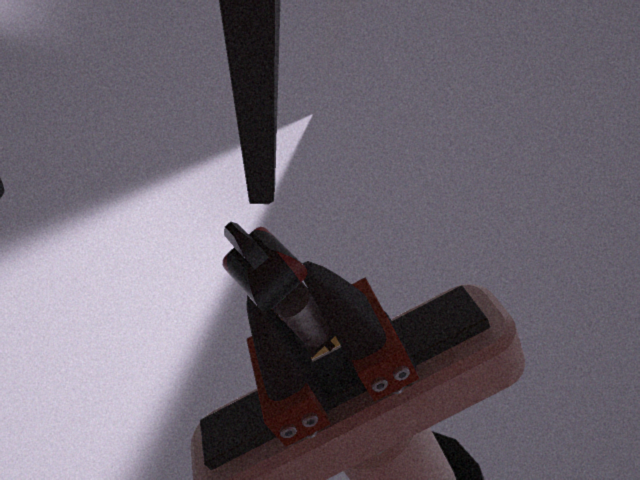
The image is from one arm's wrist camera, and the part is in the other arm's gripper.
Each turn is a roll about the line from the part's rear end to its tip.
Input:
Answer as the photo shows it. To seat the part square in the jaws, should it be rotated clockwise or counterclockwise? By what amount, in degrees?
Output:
Clockwise, 18°
